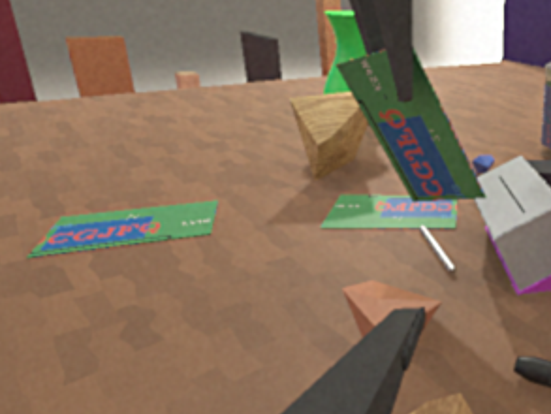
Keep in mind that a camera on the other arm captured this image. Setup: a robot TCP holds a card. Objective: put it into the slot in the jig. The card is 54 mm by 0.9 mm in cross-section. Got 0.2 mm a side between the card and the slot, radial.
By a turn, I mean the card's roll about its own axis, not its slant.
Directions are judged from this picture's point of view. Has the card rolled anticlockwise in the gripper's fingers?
Yes

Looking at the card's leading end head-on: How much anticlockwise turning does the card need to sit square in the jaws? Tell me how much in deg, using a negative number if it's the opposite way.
26.0
